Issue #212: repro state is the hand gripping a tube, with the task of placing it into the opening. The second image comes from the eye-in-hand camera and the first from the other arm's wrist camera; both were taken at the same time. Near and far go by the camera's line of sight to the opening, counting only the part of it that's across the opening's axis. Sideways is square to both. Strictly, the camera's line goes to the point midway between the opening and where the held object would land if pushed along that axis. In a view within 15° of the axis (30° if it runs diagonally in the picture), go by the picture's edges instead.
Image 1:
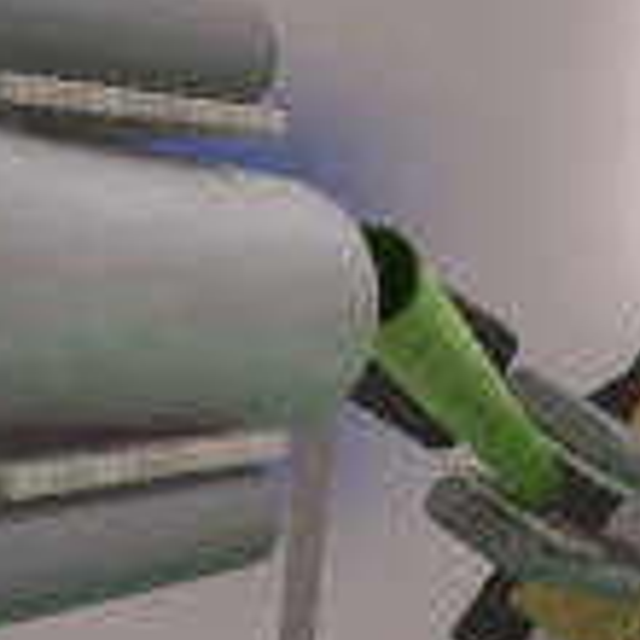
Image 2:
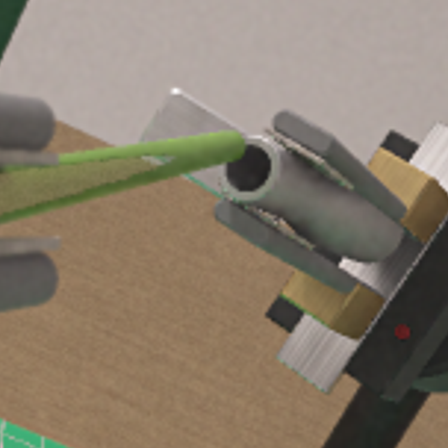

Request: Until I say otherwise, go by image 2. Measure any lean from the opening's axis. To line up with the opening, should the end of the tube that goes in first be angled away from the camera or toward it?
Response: toward
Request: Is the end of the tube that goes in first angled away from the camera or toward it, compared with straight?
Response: away
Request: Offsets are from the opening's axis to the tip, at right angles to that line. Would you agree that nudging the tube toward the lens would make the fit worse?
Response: No
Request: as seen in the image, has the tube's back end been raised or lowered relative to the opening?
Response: it's been lowered.
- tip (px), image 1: [368, 277]
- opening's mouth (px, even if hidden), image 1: [264, 308]
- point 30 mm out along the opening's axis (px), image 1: [458, 329]
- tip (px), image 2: [230, 146]
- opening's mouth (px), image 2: [248, 168]
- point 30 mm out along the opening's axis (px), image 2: [196, 142]
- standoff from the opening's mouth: 10.8 mm
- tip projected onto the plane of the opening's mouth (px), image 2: [247, 155]
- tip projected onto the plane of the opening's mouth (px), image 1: [292, 266]
